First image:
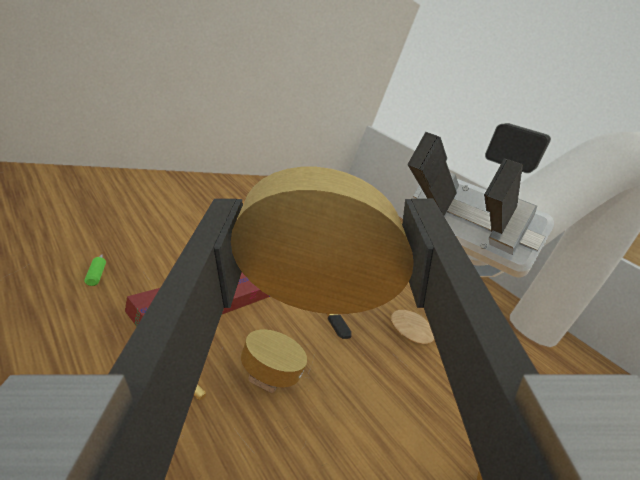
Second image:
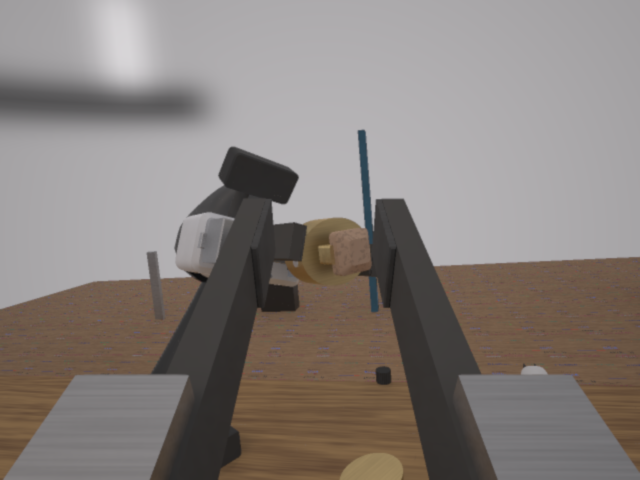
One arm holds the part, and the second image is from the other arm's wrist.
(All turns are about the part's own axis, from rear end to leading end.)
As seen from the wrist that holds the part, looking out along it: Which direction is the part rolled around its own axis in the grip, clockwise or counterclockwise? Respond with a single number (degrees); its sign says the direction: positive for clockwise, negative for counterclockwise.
19

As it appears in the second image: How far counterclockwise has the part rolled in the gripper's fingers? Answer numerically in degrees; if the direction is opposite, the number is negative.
19
